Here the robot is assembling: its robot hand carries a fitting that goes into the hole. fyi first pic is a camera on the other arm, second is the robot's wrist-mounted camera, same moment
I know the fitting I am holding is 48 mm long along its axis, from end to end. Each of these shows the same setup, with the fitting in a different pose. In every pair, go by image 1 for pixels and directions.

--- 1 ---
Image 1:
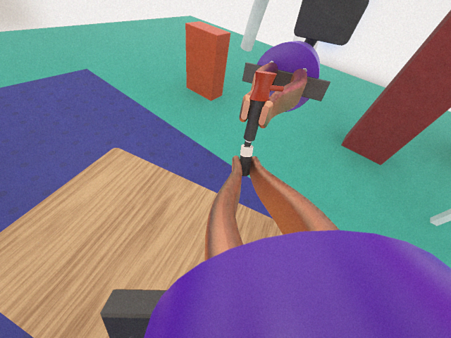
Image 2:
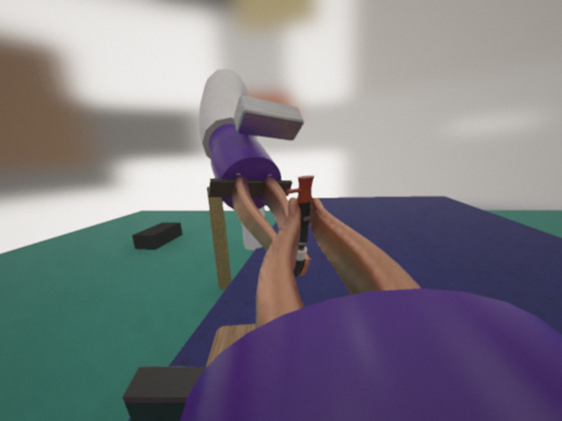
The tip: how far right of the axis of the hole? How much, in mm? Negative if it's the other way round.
0

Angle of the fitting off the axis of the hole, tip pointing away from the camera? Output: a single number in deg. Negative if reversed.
10

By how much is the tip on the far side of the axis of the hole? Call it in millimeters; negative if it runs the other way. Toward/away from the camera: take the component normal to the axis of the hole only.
0
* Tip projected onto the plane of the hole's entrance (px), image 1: (247, 146)
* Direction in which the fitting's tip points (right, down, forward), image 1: [-0.13, 0.76, 0.64]

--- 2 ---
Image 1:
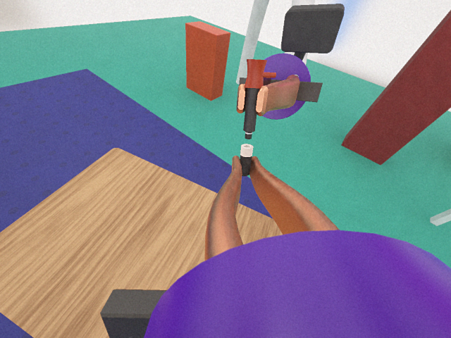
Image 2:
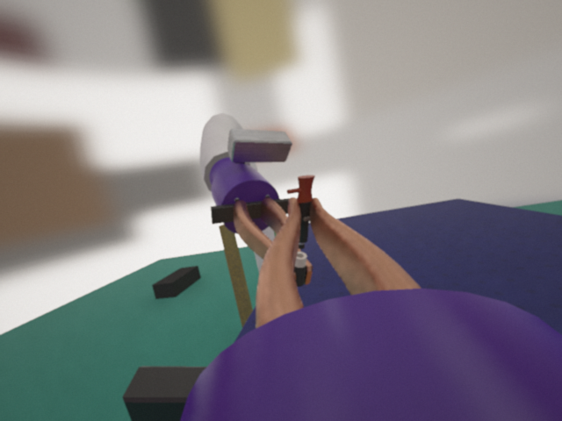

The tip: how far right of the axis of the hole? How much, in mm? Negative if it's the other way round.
0

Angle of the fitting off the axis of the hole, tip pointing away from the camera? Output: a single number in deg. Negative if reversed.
0

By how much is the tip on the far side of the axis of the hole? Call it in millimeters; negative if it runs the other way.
0
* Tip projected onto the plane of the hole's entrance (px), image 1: (247, 146)
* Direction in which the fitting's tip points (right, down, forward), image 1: [-0.04, 0.88, 0.48]

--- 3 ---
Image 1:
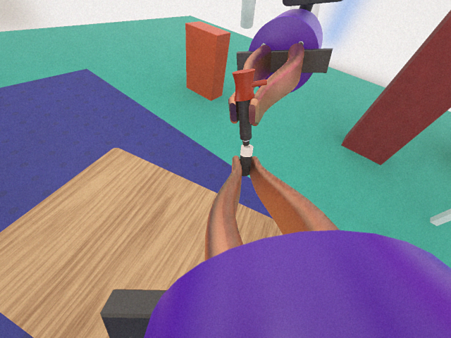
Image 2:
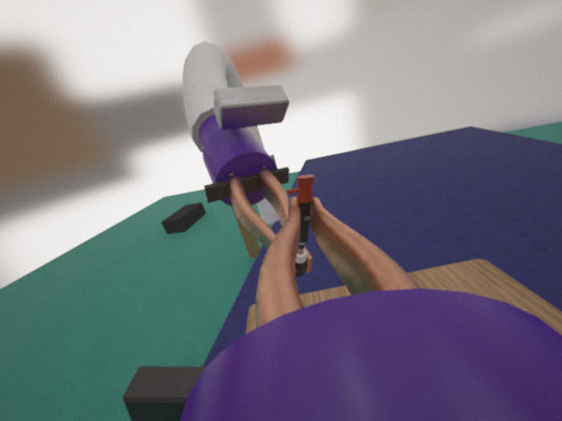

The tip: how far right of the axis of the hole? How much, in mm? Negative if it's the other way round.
-1

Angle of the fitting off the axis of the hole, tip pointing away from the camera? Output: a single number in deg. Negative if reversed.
16

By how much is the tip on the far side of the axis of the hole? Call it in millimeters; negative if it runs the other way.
-1
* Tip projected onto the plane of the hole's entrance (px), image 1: (245, 146)
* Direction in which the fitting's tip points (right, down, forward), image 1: [0.12, 0.72, 0.69]
